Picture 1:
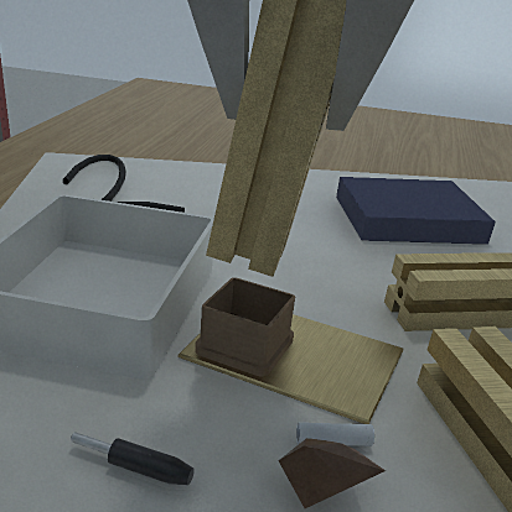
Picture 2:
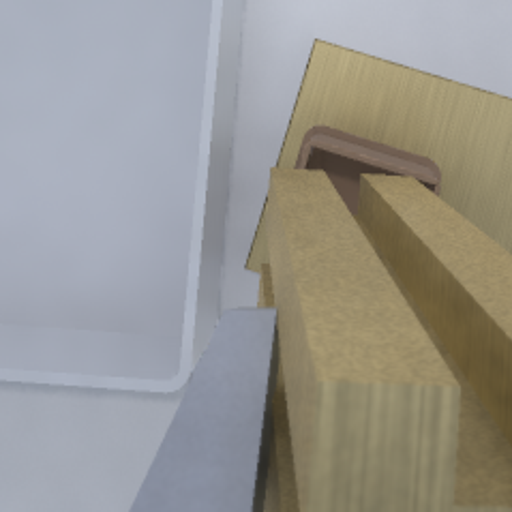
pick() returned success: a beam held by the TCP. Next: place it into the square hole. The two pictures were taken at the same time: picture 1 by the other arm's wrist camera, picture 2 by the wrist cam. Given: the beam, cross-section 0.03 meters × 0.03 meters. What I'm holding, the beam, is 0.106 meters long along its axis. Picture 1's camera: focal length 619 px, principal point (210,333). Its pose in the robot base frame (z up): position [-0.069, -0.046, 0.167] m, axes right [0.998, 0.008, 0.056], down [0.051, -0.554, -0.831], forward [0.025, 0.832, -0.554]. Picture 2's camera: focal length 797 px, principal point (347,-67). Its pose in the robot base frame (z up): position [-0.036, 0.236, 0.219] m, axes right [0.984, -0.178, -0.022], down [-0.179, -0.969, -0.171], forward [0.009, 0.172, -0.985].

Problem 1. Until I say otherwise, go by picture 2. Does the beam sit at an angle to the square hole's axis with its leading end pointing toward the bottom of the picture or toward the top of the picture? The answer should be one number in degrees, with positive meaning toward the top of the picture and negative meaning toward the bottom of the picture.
+2
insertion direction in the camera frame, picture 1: [-0.06, 0.83, 0.55]
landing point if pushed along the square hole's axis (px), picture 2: (339,224)
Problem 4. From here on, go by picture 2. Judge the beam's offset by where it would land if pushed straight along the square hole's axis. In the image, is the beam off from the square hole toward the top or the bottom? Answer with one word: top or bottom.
top
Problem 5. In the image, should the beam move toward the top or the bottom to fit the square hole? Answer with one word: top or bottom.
bottom
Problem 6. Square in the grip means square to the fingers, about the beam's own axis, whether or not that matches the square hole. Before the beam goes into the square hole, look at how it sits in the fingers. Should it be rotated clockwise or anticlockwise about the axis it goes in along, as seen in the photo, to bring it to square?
It should be rotated anticlockwise.
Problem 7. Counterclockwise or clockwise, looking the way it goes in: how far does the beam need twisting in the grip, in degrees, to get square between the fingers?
counterclockwise, 5 degrees
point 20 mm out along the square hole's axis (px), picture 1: (253,261)
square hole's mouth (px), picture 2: (354,230)
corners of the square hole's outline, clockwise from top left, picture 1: (204,305), (234,278), (293,295), (267,325)
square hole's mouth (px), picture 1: (249,300)
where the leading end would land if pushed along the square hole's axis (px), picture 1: (242,298)
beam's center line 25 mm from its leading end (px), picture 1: (260,199)
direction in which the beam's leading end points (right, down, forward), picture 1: [-0.20, 0.78, 0.59]
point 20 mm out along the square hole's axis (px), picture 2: (353,248)
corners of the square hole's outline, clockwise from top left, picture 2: (311,145), (435,184), (399,317), (272,276)
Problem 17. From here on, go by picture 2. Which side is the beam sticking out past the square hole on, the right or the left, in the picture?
left
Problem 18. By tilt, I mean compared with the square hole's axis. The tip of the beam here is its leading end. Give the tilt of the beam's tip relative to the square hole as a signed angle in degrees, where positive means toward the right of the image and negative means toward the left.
-9°
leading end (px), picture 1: (247,250)
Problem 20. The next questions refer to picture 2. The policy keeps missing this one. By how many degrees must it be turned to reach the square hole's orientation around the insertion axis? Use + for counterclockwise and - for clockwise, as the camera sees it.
-12°
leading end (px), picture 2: (336,247)
